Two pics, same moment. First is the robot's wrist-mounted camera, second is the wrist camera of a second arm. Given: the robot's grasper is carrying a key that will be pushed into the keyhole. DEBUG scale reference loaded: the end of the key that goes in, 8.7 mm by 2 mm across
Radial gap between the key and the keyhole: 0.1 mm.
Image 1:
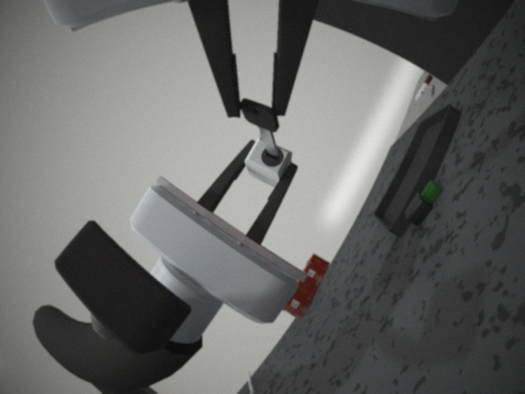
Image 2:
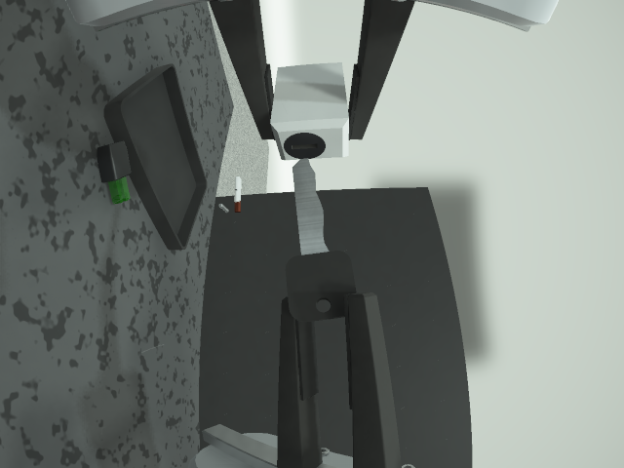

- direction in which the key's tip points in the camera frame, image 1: [0.17, 0.25, 0.95]

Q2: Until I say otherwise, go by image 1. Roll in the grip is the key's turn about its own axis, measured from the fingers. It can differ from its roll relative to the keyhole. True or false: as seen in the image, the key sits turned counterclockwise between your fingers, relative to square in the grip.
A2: False

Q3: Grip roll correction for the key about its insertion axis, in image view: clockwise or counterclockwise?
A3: counterclockwise

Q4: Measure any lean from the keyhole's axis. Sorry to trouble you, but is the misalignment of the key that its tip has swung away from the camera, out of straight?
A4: No

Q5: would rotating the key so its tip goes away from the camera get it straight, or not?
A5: yes
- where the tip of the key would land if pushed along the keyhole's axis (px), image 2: (304, 146)
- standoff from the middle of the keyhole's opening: 6 mm
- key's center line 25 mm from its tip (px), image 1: (265, 133)
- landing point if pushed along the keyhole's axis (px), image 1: (272, 156)

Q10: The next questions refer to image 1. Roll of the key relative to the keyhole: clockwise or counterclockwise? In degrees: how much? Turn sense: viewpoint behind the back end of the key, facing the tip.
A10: 2 deg clockwise
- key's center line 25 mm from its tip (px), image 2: (313, 227)
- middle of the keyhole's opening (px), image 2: (304, 146)
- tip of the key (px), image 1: (271, 152)
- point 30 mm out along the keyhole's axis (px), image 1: (270, 136)
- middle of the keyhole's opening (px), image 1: (272, 156)
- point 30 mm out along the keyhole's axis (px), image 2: (303, 224)

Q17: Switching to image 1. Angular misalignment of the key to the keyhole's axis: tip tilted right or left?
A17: right

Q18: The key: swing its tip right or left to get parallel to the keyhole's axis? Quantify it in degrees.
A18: 6 deg left
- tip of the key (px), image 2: (304, 160)
